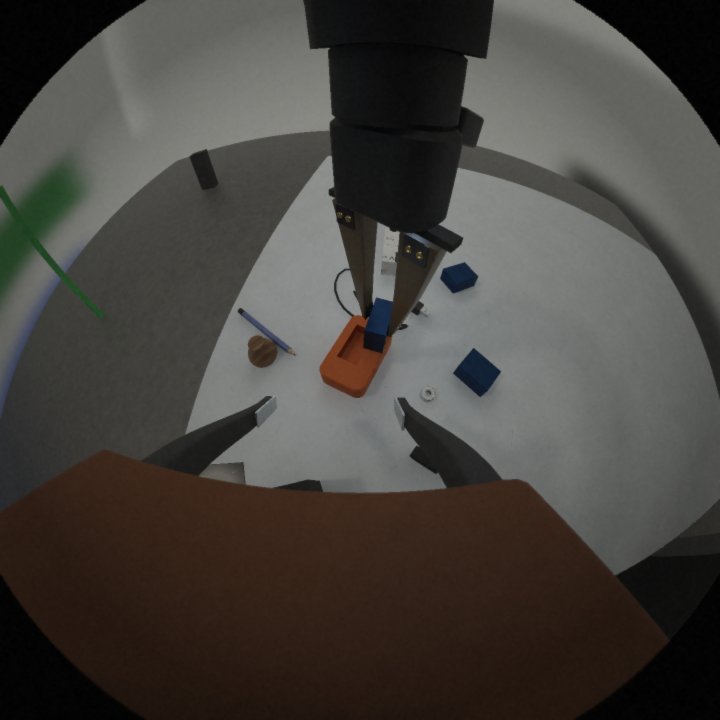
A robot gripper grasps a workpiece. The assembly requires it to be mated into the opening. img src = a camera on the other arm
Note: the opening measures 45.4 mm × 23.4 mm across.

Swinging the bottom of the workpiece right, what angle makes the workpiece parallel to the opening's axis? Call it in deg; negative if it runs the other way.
2.0

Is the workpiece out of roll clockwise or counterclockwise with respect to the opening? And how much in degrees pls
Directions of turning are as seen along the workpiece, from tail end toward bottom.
10.6° counterclockwise

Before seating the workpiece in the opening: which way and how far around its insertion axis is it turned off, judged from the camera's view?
counterclockwise 10.6°

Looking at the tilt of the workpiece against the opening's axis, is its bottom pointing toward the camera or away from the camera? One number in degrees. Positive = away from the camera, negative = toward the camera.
-0.1

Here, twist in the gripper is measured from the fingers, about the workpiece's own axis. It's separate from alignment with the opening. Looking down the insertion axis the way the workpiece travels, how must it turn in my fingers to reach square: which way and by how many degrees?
Clockwise, 26.3 degrees

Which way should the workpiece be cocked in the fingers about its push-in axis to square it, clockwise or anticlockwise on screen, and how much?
clockwise, 26.3°

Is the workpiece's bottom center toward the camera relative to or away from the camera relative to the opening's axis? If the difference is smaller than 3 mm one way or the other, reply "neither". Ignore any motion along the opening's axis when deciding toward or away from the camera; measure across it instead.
Away

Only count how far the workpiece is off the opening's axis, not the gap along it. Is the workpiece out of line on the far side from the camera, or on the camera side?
On the far side from the camera, 7.6 mm.

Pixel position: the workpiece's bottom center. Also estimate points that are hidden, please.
(377, 334)

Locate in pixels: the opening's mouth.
(356, 343)

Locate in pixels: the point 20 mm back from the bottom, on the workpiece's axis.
(379, 323)

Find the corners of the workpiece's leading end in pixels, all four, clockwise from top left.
(374, 316), (391, 321), (382, 353), (363, 348)

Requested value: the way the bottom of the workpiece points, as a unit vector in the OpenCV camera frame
[-0.03, 0.46, 0.89]

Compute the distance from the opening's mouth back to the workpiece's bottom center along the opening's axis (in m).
0.0083

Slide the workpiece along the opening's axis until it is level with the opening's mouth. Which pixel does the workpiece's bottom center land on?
(377, 338)
